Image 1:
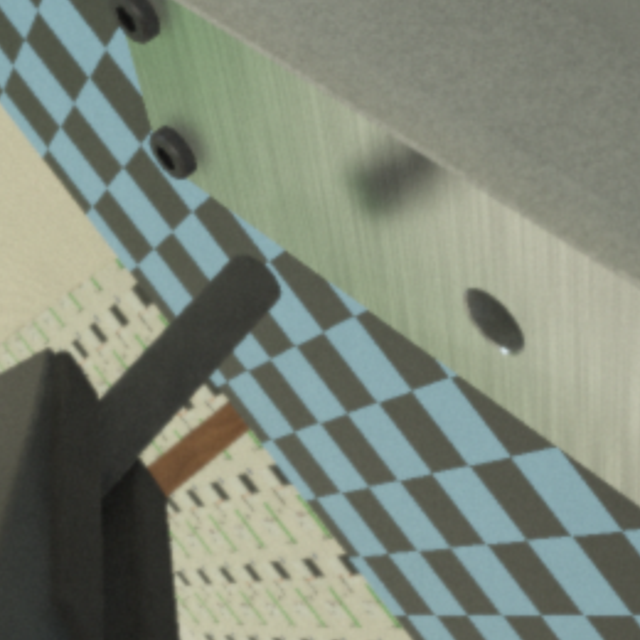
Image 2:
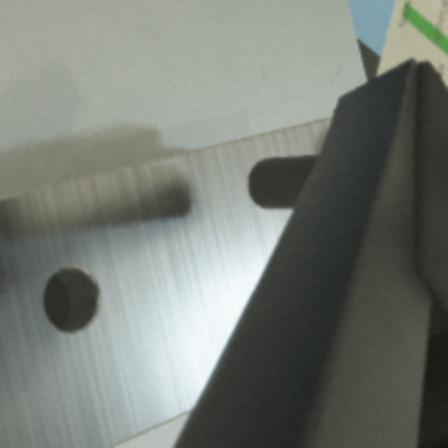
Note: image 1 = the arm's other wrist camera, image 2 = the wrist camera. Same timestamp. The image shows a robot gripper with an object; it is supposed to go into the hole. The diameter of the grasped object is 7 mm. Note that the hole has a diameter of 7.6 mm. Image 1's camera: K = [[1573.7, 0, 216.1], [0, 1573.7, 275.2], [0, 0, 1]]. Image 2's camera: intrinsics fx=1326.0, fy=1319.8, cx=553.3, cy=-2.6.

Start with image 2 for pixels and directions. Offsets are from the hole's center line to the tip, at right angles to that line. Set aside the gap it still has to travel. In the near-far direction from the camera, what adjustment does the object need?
Move it nearer the camera.
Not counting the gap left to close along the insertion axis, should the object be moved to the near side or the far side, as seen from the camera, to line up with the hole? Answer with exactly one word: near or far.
near
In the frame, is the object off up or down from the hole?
up
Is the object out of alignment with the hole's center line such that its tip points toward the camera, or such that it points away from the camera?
away
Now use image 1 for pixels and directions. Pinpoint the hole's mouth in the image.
[493, 321]
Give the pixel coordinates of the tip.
[254, 279]
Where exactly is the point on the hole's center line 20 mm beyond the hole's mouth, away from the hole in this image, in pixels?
[345, 447]
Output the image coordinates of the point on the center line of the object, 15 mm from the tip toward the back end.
[172, 368]
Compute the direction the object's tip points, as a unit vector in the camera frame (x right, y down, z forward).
[0.58, -0.62, 0.53]
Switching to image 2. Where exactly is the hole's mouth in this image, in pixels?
[72, 299]
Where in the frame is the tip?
[270, 183]
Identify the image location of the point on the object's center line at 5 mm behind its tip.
[290, 182]
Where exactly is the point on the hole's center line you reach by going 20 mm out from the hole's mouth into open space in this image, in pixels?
[185, 278]
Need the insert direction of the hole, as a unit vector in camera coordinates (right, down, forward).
[-0.82, 0.23, 0.52]
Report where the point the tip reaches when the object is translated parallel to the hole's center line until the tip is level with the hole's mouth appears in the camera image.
[226, 193]
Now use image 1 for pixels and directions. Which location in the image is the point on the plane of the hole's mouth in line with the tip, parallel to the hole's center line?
[311, 235]
